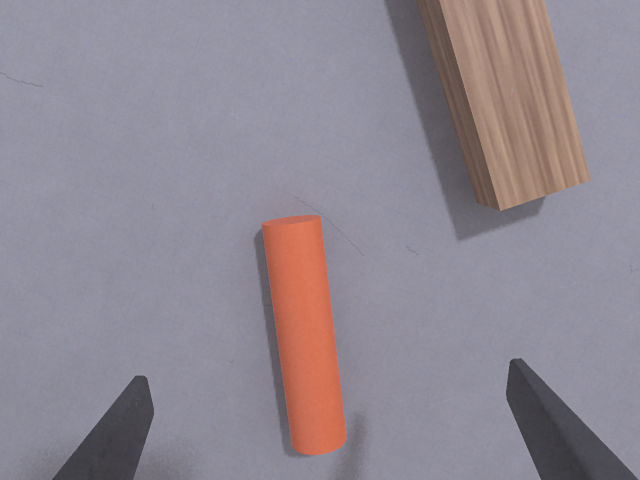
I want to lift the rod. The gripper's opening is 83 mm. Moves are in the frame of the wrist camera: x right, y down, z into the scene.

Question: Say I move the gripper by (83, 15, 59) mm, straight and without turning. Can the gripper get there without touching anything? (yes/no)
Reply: yes

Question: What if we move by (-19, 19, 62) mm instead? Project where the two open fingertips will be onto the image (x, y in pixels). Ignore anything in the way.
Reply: (151, 397) and (389, 386)

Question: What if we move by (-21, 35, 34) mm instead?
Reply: (117, 478) and (398, 466)
